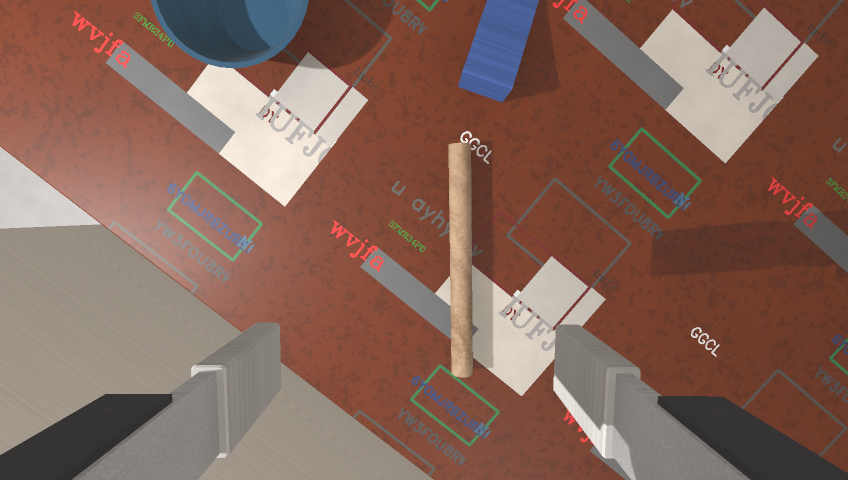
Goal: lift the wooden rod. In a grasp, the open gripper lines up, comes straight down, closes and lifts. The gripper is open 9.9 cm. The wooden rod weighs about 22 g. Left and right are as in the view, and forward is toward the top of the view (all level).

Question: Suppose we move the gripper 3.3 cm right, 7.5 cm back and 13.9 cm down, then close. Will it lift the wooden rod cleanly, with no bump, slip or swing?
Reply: Yes.

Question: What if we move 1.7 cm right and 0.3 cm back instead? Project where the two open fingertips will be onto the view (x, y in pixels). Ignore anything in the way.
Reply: (327, 365) and (599, 366)

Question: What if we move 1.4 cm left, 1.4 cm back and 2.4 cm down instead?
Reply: (273, 365) and (500, 366)

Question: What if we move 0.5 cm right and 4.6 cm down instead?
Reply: (329, 318) and (530, 319)
